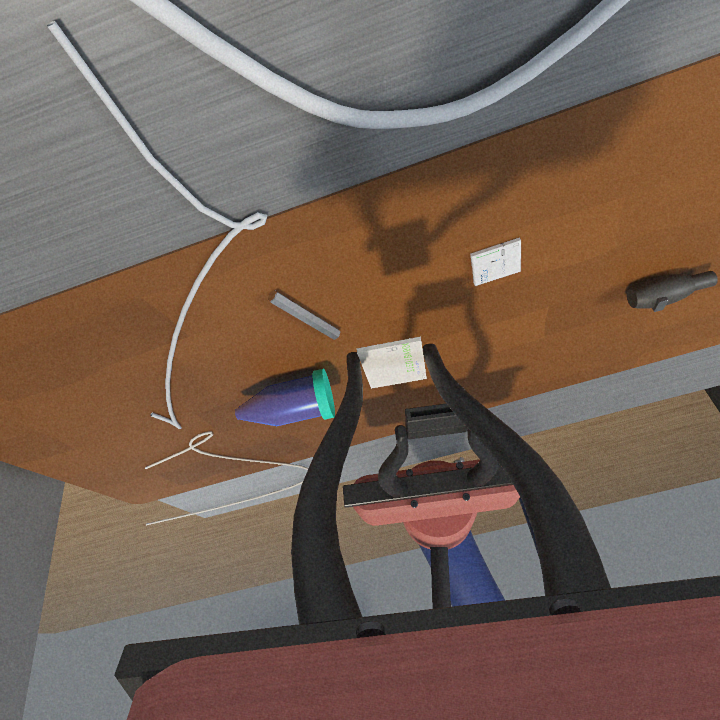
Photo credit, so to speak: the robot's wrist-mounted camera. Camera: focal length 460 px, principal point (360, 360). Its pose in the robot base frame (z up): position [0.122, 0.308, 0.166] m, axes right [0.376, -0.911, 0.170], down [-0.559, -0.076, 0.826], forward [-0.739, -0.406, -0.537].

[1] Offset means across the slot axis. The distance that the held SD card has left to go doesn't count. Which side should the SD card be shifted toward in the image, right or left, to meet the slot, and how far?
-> Right, 18 mm

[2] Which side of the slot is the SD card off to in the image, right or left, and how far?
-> Left, 18 mm

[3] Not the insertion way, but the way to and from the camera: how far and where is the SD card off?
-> 8 mm too far from the camera

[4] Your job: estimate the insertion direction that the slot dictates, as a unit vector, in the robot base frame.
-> [-0.88, -0.48, -0.06]

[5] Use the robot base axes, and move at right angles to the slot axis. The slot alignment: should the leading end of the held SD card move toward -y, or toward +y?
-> -y

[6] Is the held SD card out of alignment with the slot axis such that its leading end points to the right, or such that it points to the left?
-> Right

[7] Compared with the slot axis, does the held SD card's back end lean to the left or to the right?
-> Left

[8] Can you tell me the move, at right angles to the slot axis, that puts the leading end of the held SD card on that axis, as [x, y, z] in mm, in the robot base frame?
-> [6.4, -13.3, 12.6]

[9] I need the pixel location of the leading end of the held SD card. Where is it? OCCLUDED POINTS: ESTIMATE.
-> (398, 381)

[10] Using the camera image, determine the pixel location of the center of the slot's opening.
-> (438, 411)

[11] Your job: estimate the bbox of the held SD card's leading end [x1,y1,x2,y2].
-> [370, 374, 426, 388]

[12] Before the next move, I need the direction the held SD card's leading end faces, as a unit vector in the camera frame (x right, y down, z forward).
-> [0.19, 0.47, 0.86]

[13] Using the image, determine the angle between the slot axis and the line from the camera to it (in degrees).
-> 22

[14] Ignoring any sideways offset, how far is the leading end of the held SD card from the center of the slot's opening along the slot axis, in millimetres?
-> 11 mm

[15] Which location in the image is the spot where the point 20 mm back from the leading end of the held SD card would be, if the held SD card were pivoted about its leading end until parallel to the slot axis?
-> (397, 359)

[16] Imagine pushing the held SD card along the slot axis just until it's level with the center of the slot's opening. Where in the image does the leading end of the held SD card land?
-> (399, 392)

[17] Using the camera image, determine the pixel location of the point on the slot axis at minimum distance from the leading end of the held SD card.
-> (439, 401)
